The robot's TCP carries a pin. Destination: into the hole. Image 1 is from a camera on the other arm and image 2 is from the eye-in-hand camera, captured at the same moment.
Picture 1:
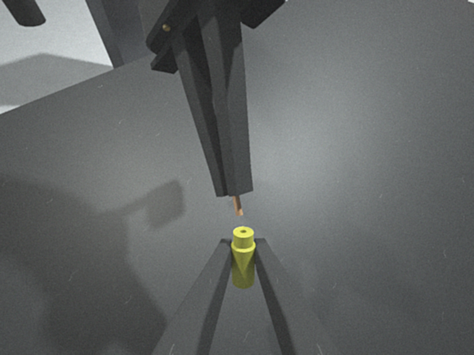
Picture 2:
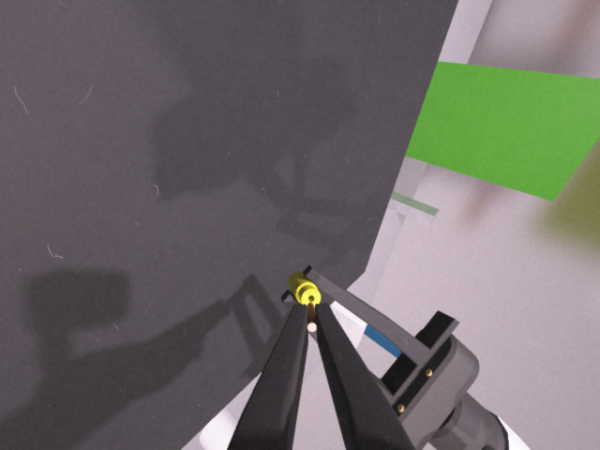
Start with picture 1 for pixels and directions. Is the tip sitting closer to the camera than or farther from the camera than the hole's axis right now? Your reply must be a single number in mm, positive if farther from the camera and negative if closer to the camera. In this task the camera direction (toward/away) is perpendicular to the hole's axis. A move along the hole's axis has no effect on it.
2.6
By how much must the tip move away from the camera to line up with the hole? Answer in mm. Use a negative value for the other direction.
-2.6
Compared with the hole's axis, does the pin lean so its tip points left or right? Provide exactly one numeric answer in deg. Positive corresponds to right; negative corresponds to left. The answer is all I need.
11
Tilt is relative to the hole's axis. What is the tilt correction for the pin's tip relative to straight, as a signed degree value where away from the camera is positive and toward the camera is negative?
+12°
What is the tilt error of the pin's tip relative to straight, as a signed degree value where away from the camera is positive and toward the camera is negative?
-12°
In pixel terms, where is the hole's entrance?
(243, 231)
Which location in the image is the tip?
(239, 215)
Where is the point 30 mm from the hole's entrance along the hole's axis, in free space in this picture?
(243, 191)
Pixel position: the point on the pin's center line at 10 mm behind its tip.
(236, 201)
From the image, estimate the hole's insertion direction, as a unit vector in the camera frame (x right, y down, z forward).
[0.00, 0.97, 0.25]
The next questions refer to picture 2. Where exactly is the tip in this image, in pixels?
(310, 305)
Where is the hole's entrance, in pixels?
(311, 298)
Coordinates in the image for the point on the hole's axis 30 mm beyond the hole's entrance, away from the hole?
(325, 316)
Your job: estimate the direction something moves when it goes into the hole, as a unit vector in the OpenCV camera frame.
[-0.25, -0.09, 0.96]
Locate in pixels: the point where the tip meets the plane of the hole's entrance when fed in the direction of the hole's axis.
(306, 299)
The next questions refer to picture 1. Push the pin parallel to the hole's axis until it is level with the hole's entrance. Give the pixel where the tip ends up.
(239, 229)
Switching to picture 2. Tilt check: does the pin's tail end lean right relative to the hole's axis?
No
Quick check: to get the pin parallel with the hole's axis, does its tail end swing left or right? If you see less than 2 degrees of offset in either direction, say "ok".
Right
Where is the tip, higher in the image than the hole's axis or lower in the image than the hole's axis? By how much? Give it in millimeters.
0.2 mm lower
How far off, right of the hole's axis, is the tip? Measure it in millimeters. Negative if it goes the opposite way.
-3.9
